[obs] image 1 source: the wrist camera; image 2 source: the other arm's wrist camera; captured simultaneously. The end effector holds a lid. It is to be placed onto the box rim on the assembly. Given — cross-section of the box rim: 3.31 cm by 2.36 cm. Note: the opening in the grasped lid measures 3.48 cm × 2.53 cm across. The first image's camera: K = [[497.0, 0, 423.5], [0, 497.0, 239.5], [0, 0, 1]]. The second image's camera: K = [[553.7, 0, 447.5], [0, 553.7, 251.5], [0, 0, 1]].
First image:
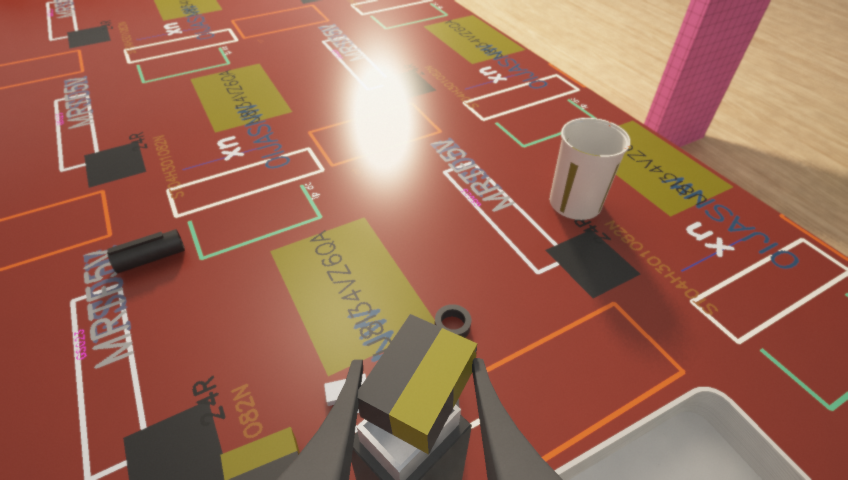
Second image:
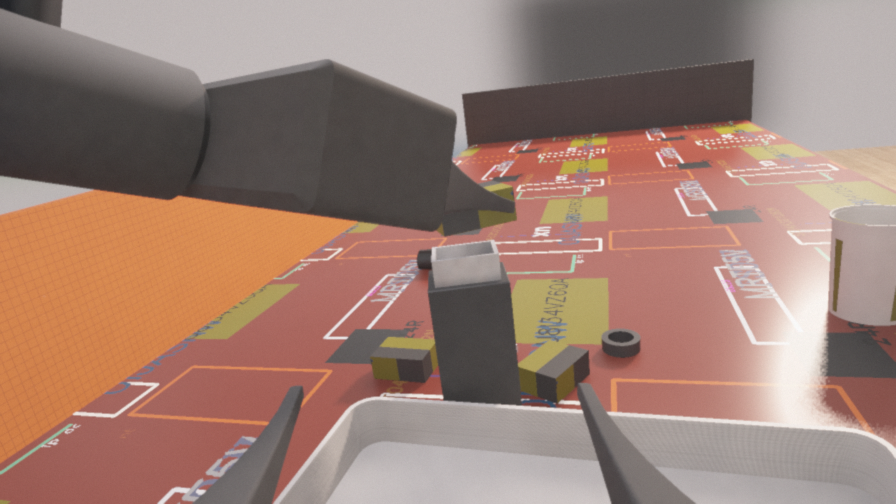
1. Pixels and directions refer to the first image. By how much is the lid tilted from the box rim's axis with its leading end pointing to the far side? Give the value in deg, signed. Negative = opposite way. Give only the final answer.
0
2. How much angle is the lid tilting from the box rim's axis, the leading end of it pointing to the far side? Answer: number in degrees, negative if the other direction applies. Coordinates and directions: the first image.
0
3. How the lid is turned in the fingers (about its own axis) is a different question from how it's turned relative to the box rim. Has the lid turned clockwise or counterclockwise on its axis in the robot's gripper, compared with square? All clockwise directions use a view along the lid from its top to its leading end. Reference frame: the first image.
clockwise
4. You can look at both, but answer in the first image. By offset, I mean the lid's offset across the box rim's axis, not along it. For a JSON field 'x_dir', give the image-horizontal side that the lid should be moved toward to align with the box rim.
left
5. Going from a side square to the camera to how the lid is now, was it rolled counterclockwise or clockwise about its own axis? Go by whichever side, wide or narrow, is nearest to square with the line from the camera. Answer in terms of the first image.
clockwise
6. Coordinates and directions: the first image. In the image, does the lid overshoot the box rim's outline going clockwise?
No.
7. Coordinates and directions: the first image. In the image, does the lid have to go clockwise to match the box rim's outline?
Yes.
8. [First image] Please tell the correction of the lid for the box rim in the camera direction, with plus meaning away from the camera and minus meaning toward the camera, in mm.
-3.9 mm
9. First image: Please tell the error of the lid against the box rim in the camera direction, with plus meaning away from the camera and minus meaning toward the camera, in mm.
+3.9 mm
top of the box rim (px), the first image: (409, 417)
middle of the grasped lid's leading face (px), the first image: (419, 391)
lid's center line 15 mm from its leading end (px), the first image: (418, 371)
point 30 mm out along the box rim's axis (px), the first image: (408, 379)
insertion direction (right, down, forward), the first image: [-0.01, 0.69, 0.72]
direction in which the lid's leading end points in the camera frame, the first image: [0.03, 0.69, 0.72]
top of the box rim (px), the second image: (464, 250)
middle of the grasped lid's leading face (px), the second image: (472, 223)
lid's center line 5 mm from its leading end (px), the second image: (470, 213)
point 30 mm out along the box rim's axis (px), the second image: (457, 192)
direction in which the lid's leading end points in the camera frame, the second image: [0.16, 0.95, 0.28]
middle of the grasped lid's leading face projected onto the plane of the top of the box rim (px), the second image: (475, 249)
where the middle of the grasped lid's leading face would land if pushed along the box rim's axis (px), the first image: (419, 407)
